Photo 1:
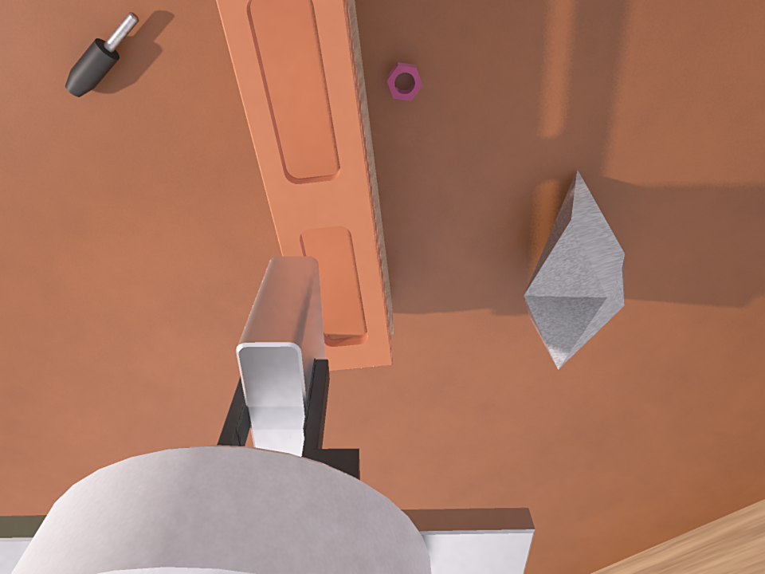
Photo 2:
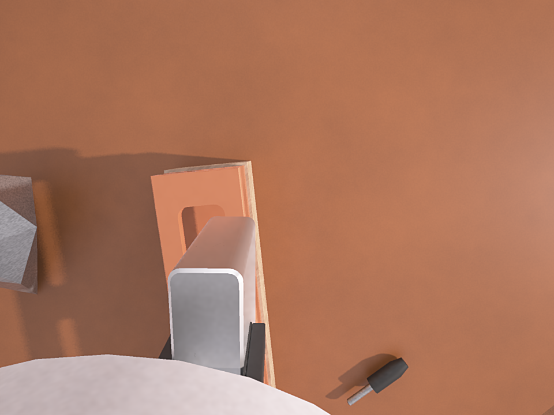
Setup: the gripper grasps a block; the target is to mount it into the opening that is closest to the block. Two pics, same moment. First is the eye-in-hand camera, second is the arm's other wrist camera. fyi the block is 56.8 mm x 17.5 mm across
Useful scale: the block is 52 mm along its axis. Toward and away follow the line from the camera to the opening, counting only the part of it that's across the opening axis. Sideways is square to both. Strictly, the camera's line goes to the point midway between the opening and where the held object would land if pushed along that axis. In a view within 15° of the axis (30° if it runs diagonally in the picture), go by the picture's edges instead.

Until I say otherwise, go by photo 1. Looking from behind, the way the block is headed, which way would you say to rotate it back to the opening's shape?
Counterclockwise.

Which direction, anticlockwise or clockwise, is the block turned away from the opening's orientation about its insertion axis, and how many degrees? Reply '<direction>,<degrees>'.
clockwise,6

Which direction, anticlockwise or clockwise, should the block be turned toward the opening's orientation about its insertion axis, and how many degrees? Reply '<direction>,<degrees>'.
anticlockwise,6

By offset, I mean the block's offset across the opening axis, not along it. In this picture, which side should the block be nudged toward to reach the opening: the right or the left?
It should be nudged toward the right.

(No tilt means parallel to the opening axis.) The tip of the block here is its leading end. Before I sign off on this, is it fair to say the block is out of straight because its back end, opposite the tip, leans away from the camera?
No

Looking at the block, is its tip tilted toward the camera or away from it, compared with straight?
away

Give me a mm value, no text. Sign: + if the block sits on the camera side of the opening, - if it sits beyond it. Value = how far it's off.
-3

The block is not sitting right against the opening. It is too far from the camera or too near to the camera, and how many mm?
Too far from the camera, by 3 mm.

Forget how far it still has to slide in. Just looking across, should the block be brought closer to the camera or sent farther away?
closer
